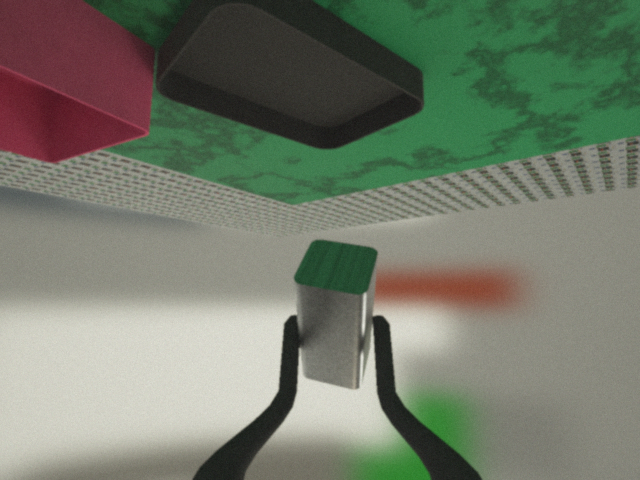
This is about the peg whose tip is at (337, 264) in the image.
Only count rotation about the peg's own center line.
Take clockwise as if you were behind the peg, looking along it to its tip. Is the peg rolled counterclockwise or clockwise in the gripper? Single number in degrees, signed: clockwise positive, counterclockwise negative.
-14

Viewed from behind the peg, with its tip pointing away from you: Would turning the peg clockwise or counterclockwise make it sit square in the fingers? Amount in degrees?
14° clockwise

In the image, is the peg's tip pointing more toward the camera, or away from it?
Toward
